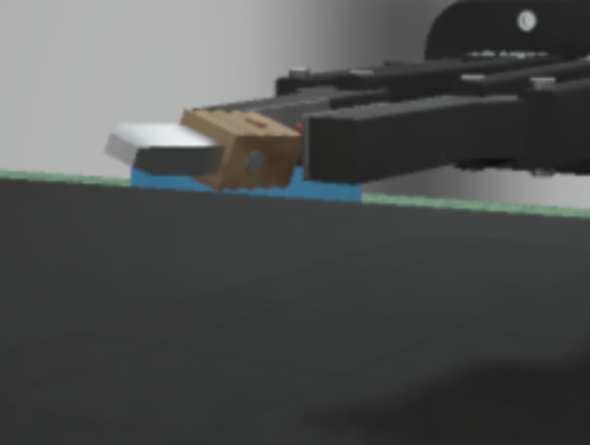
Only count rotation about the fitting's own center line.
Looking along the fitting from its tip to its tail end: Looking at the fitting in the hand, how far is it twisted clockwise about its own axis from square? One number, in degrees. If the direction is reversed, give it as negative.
18
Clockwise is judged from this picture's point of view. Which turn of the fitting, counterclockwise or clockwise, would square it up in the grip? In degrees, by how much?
Counterclockwise, 18°
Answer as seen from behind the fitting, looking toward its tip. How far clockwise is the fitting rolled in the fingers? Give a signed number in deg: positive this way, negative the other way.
-18
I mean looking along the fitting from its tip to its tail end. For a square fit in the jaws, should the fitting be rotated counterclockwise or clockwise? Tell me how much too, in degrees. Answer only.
Counterclockwise, 18°
